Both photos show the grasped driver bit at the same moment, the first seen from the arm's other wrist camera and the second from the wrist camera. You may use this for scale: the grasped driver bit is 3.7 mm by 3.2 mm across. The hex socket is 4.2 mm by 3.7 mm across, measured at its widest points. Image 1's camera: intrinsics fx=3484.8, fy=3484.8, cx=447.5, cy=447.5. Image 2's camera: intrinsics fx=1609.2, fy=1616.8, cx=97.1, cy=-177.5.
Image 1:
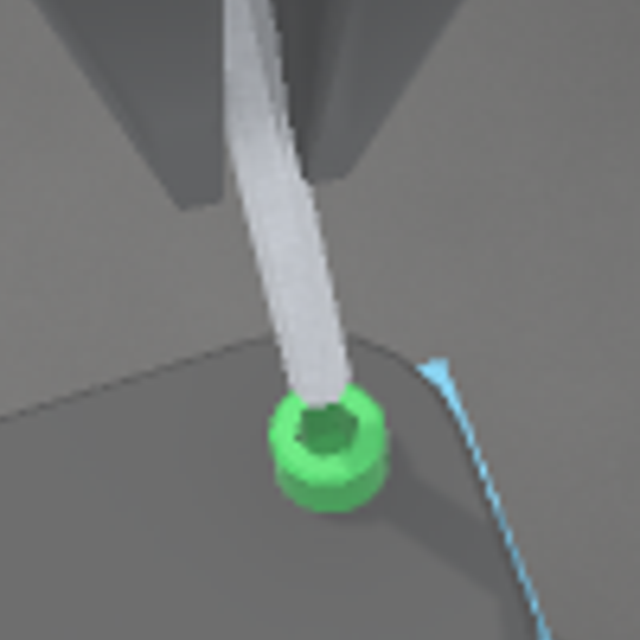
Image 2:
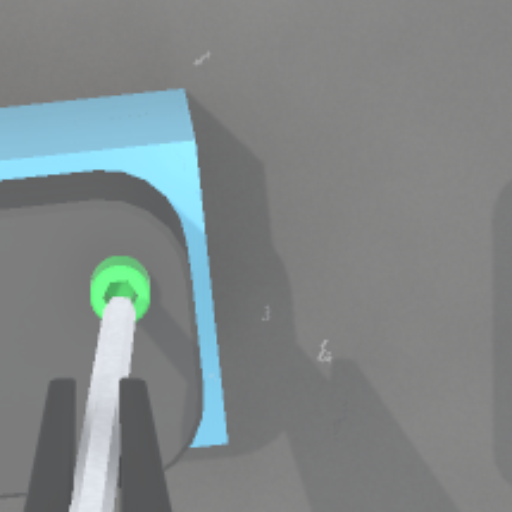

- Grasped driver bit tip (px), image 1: [320, 383]
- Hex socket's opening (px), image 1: [327, 429]
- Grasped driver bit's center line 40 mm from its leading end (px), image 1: [238, 32]
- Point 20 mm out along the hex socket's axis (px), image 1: [306, 272]
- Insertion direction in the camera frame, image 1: [0.03, 0.44, 0.90]
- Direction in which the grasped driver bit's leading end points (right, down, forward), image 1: [0.07, 0.42, 0.90]
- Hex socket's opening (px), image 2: [120, 296]
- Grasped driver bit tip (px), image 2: [120, 310]
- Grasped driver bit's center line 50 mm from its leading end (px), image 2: [92, 501]
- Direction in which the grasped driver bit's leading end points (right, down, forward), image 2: [0.06, -0.02, 1.00]
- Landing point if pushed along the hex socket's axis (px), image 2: [120, 294]
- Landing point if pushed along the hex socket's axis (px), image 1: [326, 426]

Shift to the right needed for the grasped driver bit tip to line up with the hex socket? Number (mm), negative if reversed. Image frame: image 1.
0.0

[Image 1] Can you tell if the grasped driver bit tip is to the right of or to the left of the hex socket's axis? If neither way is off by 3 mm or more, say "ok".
ok

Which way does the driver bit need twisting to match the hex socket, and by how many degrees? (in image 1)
Counterclockwise, 11.6°

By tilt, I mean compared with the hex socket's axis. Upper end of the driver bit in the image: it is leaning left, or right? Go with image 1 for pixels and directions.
left

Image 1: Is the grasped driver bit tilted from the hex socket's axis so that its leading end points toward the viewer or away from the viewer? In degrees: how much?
Away, 0.7°

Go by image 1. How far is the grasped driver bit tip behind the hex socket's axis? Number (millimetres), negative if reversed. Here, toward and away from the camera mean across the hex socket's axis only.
+0.2
